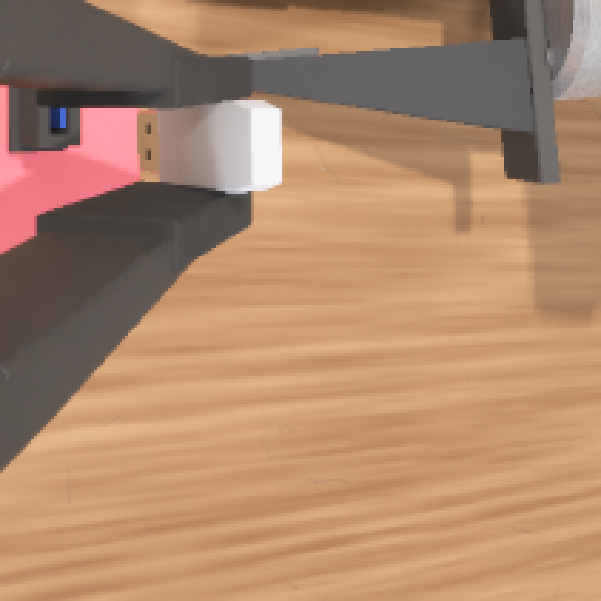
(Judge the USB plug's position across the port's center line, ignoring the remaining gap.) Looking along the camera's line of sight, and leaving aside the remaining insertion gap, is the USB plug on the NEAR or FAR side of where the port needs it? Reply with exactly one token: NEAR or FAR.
FAR
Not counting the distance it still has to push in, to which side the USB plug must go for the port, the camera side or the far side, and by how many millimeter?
To the camera side, 8 mm.
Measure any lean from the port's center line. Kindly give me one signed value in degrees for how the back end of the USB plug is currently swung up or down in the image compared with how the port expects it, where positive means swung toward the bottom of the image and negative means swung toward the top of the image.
-3°
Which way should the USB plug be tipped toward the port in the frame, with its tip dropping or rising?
rising
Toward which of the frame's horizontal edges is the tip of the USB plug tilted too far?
Toward the bottom edge
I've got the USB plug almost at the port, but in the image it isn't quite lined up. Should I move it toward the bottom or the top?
top
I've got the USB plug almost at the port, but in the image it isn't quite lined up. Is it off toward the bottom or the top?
bottom
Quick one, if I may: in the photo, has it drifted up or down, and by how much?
Down, 4 mm
